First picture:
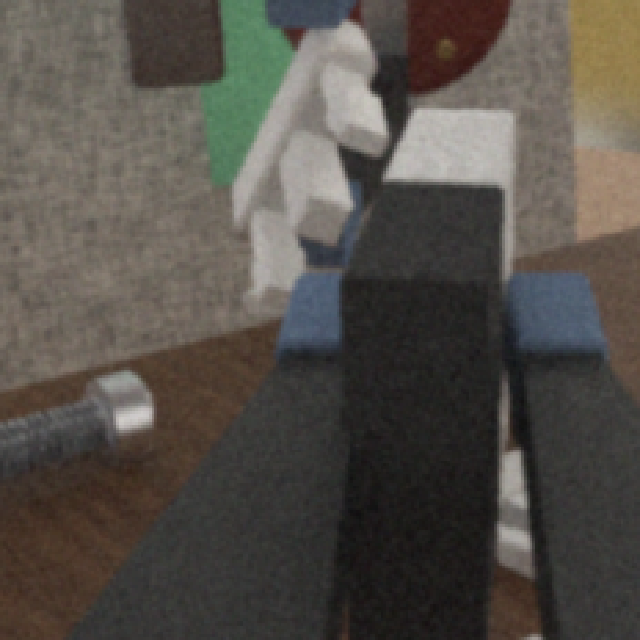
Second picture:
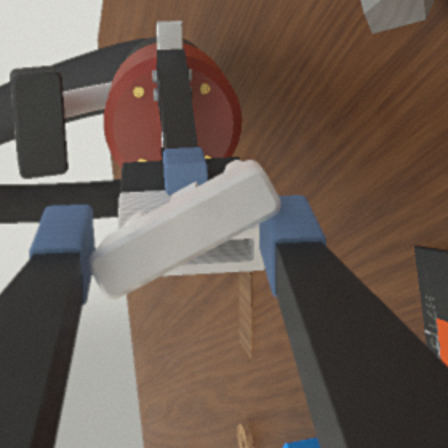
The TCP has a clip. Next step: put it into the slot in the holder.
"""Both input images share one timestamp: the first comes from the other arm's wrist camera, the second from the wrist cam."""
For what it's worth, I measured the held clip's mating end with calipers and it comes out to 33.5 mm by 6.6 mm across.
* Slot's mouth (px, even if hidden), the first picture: (462,255)
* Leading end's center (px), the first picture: (322,221)
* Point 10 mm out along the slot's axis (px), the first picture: (468,224)
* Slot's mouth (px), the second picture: (191,253)
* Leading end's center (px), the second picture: (190,199)
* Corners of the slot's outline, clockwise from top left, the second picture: (127,245), (254,238), (254,261), (129,268)
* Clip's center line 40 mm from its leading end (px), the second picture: (183,235)
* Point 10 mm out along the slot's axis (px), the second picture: (194,275)
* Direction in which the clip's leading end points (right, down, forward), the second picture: [0.06, 0.03, 1.00]
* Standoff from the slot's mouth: 0.8 cm
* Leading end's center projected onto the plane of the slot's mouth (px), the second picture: (188,184)
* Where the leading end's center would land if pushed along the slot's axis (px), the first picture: (310,246)
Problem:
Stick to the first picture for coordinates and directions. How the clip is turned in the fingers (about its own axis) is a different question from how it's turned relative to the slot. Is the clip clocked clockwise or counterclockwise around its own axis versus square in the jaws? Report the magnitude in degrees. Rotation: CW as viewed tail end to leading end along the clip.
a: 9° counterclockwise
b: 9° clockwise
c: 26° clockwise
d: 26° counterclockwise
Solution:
d
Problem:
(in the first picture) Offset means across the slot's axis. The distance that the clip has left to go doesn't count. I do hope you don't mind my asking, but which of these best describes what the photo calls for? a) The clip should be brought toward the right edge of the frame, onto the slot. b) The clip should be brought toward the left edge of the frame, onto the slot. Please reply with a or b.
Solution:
a
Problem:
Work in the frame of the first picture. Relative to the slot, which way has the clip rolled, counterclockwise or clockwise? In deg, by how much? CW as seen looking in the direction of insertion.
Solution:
Counterclockwise, 27°
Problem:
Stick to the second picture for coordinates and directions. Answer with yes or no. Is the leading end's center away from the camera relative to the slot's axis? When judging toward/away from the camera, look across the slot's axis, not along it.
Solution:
No
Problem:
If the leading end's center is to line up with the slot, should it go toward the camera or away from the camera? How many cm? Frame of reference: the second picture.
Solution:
Away, 2.0 cm
